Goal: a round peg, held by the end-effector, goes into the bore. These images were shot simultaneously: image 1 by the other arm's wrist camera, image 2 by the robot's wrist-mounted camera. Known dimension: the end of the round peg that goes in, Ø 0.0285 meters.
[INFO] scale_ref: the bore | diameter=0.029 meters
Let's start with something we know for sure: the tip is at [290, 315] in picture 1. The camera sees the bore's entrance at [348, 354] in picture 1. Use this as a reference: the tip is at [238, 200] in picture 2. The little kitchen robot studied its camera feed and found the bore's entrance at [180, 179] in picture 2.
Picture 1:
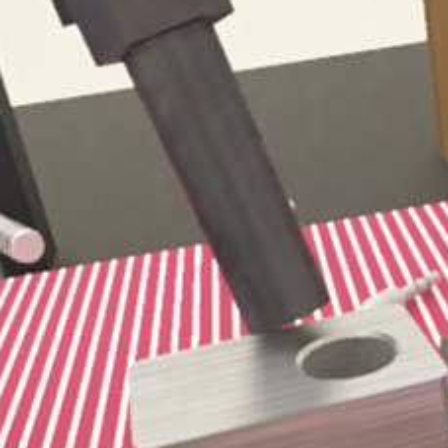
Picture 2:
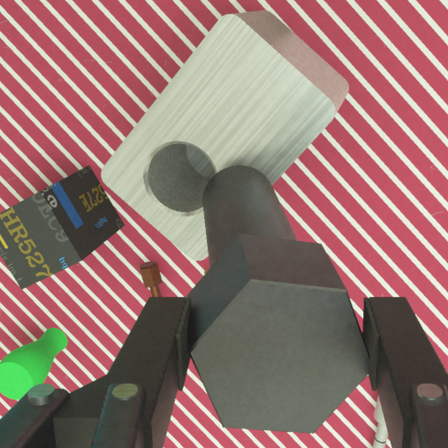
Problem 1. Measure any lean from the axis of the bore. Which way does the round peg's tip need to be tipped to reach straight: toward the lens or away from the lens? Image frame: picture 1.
Away from the lens, by 14°.
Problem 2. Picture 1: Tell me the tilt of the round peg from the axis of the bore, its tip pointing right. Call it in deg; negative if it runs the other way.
13
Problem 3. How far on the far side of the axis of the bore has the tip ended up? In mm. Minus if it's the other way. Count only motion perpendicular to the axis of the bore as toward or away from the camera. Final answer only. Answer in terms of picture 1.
21.5
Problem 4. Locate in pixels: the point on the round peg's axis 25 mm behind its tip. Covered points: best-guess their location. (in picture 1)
[257, 241]
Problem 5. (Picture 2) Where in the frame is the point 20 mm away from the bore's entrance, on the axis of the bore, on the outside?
[163, 193]
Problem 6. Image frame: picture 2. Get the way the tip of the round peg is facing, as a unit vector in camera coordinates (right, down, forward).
[-0.14, -0.29, 0.95]
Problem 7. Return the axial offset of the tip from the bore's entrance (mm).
6.3
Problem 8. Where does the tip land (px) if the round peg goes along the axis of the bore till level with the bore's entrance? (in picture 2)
[242, 195]
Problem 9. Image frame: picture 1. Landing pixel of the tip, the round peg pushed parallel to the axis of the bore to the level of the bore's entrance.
[293, 333]
